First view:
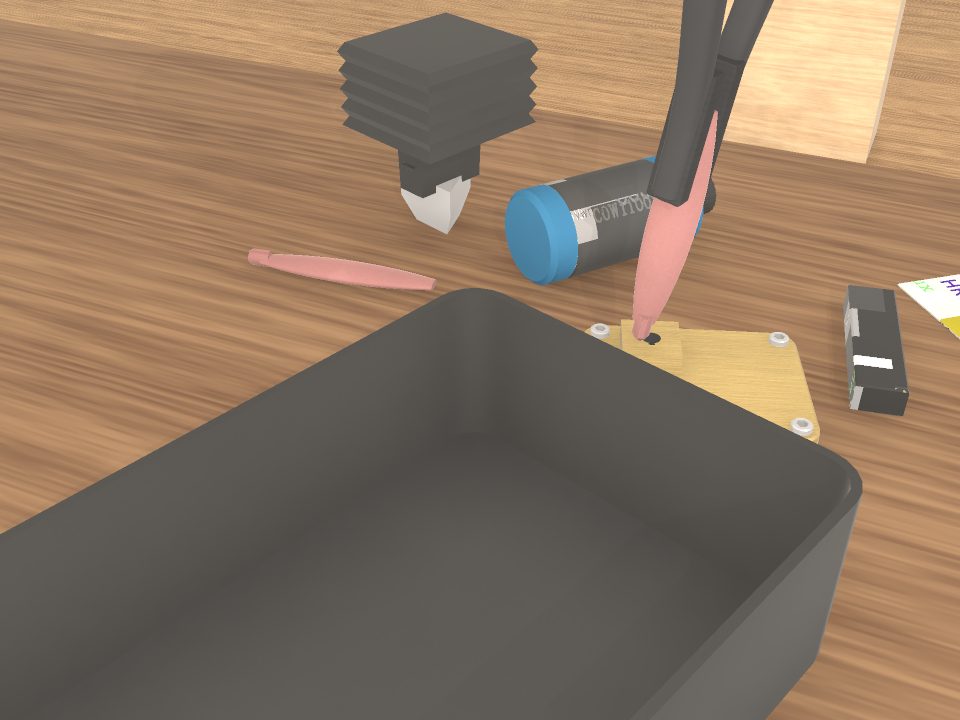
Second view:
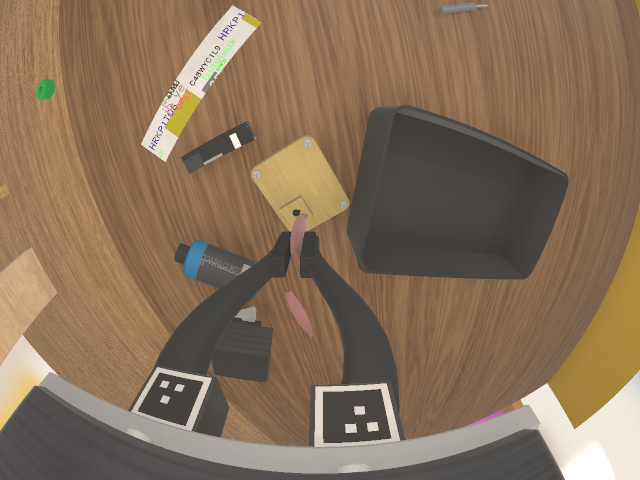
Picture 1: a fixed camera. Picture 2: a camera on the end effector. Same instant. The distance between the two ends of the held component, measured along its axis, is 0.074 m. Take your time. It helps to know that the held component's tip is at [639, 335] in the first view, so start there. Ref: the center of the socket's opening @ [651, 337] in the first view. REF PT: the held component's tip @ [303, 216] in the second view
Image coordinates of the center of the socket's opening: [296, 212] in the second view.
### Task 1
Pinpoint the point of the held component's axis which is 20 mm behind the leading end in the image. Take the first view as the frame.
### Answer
[655, 280]
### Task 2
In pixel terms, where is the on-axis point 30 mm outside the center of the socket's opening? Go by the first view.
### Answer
[660, 252]
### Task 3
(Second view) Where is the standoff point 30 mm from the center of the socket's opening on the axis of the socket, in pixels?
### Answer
[295, 229]
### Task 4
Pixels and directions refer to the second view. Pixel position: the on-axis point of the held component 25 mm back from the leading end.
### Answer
[301, 225]
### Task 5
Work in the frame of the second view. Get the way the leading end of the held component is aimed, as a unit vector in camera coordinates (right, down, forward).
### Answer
[0.00, -0.35, 0.94]
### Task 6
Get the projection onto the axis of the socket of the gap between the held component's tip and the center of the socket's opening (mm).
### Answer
3.2
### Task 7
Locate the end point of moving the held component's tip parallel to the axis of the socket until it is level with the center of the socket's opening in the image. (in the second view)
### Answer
[303, 214]
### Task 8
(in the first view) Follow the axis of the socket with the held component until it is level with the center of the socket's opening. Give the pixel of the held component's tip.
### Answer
[638, 344]
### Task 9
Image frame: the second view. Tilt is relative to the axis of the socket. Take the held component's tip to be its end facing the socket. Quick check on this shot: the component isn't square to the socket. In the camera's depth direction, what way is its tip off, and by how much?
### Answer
Away from the camera, 8°
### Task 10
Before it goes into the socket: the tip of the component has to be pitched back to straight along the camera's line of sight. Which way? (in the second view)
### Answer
Toward the lens
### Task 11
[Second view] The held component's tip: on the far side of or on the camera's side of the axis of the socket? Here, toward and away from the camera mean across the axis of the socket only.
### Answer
far side
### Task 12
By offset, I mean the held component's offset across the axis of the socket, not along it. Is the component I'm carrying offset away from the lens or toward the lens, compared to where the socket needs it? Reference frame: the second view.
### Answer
It's offset away from the lens.
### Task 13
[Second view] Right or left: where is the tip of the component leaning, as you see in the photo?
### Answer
right
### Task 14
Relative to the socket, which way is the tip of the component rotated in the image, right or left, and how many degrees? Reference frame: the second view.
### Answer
Right, 4 degrees
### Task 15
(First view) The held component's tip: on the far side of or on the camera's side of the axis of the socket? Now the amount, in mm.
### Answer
4.5 mm to the camera's side
